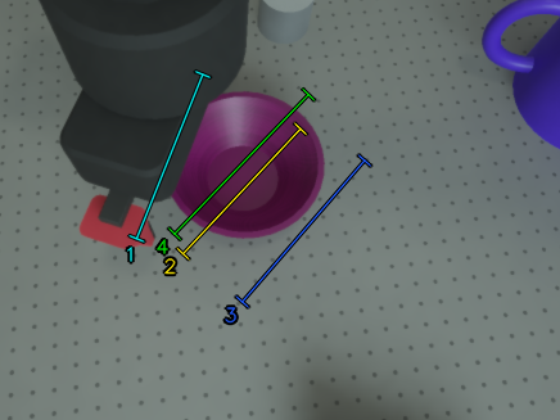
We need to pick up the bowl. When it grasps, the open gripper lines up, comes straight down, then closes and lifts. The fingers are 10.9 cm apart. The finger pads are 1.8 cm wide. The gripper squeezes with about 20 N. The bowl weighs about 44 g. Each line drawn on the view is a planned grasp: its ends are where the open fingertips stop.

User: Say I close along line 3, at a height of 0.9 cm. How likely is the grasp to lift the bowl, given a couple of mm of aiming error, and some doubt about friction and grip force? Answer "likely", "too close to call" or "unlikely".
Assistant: unlikely
